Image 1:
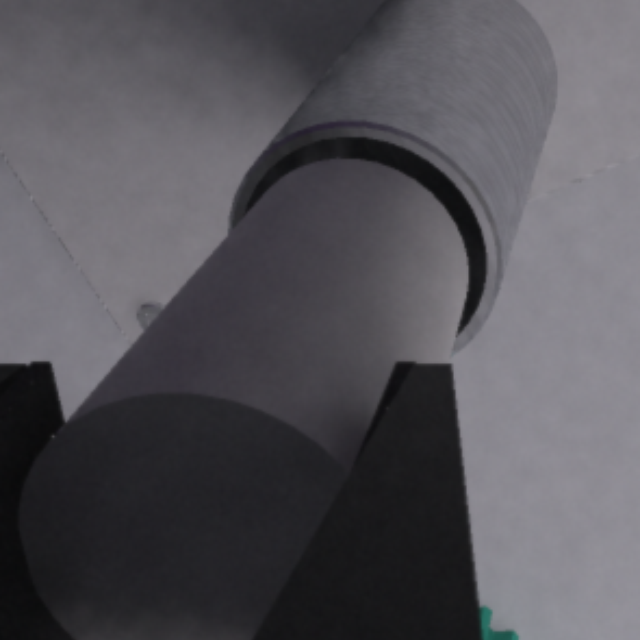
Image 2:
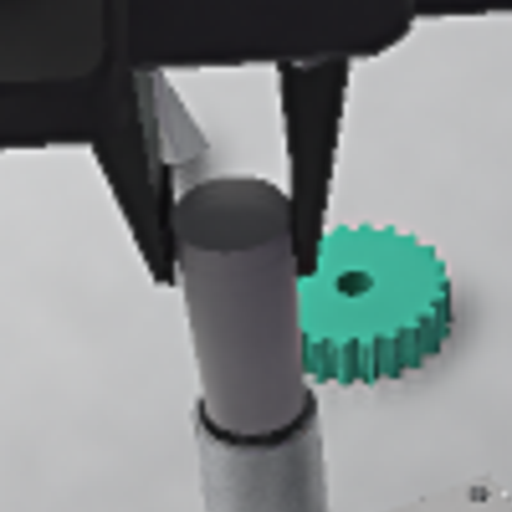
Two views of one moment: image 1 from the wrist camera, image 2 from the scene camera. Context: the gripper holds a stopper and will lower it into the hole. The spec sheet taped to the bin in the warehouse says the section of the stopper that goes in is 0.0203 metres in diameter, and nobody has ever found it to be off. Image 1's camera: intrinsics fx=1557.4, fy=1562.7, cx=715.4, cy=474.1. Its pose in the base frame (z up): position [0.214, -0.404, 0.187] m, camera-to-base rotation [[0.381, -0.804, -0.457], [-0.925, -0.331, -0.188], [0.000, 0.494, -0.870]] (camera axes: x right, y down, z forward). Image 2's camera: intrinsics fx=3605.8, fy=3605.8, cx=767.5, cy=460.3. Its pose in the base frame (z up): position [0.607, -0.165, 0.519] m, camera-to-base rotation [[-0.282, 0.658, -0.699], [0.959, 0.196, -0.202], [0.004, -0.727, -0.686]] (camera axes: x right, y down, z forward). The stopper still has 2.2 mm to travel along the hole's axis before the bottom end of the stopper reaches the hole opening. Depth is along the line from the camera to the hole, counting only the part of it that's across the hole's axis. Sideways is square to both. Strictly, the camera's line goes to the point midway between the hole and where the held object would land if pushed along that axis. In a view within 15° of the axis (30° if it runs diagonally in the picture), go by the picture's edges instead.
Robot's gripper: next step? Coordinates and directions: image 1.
It's lined up and straight, so push it straight in.
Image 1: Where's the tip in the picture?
[357, 266]
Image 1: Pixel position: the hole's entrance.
[364, 256]
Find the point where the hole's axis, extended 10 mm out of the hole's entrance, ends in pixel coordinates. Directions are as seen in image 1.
[340, 303]
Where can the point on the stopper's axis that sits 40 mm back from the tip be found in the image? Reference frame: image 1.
[227, 511]
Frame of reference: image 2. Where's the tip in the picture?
[255, 400]
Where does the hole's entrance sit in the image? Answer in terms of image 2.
[255, 409]
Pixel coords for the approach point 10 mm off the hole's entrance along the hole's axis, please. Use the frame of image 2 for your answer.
[249, 369]
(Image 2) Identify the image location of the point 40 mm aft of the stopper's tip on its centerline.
[234, 235]
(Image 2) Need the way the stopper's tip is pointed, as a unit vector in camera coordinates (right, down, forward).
[0.00, 0.73, 0.69]
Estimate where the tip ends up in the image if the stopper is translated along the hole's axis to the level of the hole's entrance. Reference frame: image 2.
[256, 409]
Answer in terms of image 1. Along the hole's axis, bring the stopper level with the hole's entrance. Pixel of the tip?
[362, 256]
